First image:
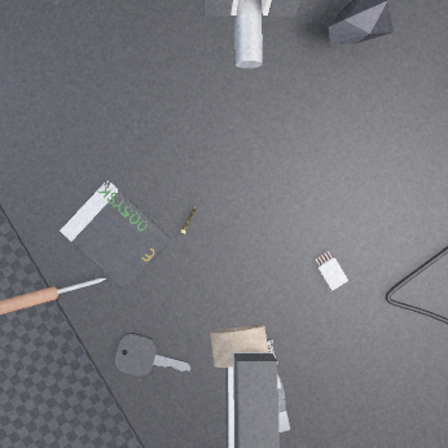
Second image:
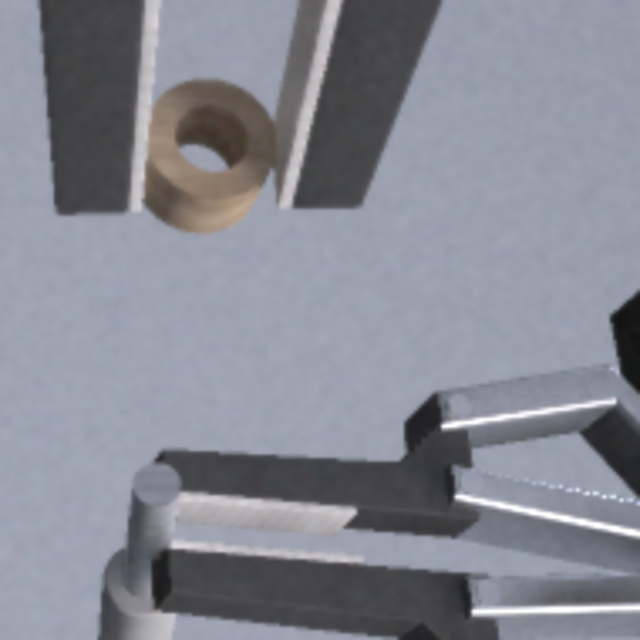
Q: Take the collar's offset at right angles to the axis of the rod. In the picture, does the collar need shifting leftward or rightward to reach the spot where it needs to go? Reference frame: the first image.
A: It needs shifting rightward.

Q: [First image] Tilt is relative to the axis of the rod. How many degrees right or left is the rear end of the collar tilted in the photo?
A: 9° right.

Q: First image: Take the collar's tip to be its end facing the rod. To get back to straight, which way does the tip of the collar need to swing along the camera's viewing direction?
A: Toward the camera
